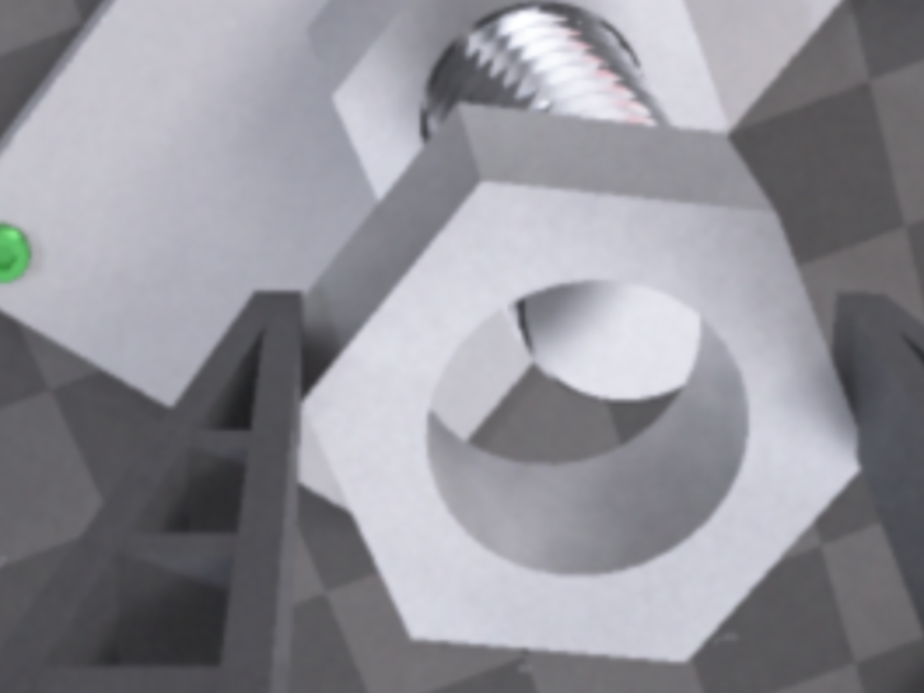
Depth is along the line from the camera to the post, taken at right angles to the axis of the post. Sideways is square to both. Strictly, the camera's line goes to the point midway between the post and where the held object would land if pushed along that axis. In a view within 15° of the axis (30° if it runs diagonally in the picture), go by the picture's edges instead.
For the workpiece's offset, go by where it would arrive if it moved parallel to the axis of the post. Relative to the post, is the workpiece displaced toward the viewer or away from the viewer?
Toward the viewer

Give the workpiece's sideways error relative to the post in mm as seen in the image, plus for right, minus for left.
-7 mm

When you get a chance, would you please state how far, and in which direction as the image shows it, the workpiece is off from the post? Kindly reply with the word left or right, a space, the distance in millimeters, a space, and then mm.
left 7 mm

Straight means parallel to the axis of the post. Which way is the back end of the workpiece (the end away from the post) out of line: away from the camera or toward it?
Toward it

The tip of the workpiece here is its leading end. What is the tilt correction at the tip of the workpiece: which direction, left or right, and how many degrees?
Left, 3°
